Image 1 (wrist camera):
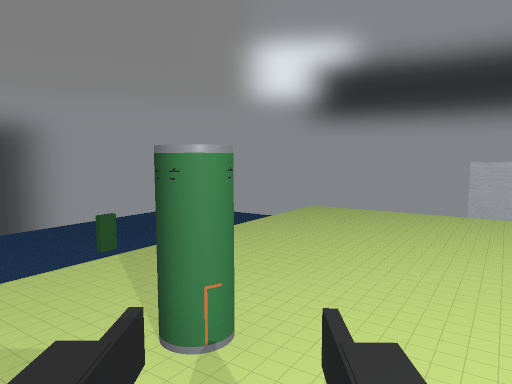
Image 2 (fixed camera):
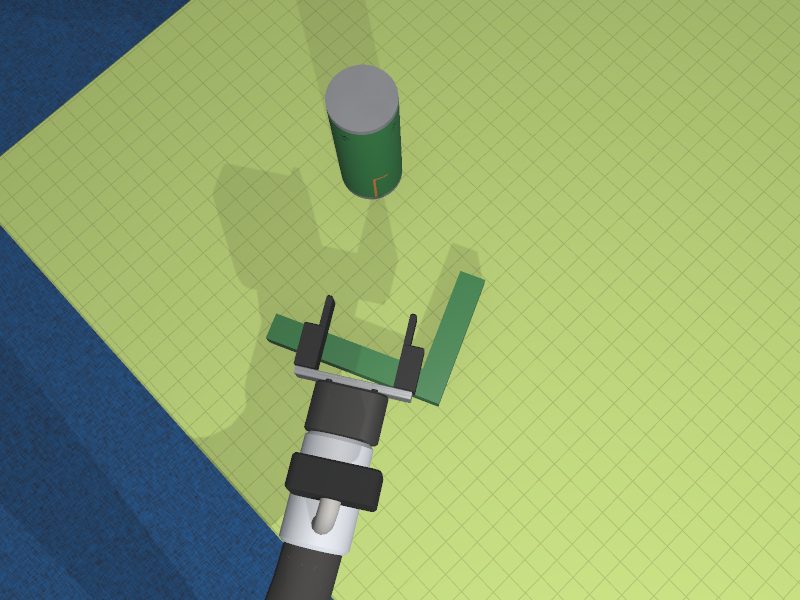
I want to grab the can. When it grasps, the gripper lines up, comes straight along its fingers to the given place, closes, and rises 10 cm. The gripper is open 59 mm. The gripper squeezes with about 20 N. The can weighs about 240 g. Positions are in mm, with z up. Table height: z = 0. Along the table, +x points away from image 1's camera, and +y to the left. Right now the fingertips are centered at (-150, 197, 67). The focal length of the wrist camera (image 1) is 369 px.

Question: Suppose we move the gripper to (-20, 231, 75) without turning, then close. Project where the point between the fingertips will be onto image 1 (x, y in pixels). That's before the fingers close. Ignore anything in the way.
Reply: (194, 232)

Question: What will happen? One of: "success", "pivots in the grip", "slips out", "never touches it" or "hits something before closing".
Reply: success
